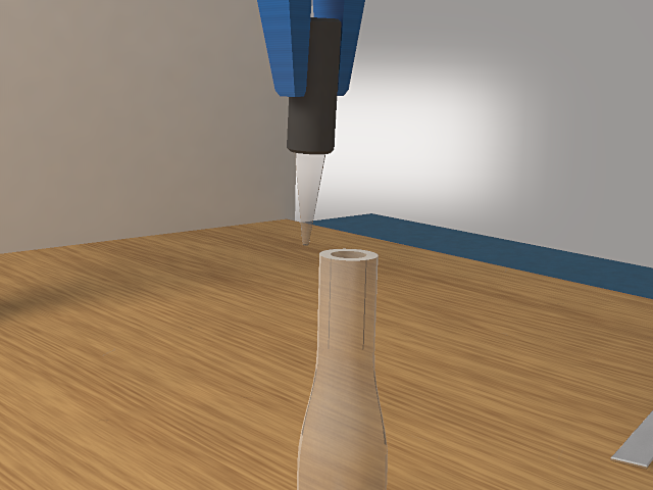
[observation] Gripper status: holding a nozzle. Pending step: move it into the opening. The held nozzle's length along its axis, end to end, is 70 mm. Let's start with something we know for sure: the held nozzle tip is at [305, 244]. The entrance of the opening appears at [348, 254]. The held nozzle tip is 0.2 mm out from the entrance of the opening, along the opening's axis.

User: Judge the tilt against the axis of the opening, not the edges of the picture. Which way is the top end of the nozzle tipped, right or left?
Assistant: It's tipped right.

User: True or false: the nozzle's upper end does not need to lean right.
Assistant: true

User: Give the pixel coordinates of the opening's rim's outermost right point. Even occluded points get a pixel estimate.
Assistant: [366, 255]

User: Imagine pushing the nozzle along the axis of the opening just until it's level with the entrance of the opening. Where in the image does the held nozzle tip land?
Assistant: [305, 245]

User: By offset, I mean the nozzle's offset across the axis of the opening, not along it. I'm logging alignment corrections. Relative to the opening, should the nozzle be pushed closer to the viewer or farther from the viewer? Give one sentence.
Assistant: It should be pushed closer to the viewer.

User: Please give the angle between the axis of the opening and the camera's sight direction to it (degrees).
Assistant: 78°

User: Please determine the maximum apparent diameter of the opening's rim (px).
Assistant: 36 px

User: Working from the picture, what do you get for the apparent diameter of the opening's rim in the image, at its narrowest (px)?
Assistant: 7 px

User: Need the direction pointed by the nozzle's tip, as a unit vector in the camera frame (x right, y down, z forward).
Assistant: [-0.05, 0.97, 0.22]

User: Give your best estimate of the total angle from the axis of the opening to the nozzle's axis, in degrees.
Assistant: 2°
